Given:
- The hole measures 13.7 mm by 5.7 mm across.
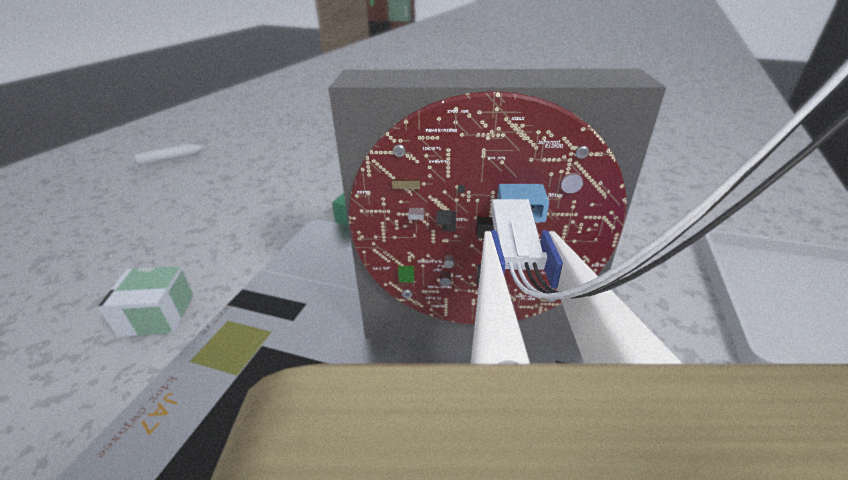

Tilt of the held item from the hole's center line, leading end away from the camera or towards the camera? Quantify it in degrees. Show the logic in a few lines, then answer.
If it were straight, the held item would be seen about 32° from end-on
It's seen about 41° from end-on
Its rear end leans 41 - 32 = 9° away from the camera, so its leading end points towards the camera
Final answer: 9° towards
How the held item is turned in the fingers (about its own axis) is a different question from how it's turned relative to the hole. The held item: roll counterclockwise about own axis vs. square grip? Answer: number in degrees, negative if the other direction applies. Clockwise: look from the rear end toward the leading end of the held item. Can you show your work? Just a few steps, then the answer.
Across its leading end, its midline runs from [491, 204] to [527, 204]
Square in the fingers, that would run from [491, 204] to [527, 204]
So it's rolled about 0°
Final answer: 0
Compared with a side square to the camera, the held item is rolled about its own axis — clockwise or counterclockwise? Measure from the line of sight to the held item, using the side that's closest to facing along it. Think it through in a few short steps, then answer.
Across its leading end, its midline runs from [491, 204] to [527, 204]
Square to the camera, that would run from [491, 208] to [527, 200]
So it's rolled about 17° clockwise
Final answer: Clockwise
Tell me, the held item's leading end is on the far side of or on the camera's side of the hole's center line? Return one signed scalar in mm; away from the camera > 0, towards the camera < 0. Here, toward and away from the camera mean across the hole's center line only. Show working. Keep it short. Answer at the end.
Leading end at [509, 204], hole at [523, 211]
Gap along the axis ≈ 0.7 mm
Pushed straight in, it lands at [509, 203]
Its miss has a component of 11.0 px towards the camera
Scale that way ≈ 2.34 px/mm
Offset = 11.0 / 2.34 = 4.7 mm
Final answer: -4.7
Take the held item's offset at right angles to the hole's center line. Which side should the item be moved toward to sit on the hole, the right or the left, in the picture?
right
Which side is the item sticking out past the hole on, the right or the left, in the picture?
left
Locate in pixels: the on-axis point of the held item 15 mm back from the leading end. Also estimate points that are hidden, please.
[515, 232]
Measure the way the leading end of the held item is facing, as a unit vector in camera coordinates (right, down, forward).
[0.01, -0.70, 0.72]
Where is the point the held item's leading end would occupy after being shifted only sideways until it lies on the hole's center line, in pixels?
[524, 212]
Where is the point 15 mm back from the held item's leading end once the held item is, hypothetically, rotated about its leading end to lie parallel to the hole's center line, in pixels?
[514, 227]
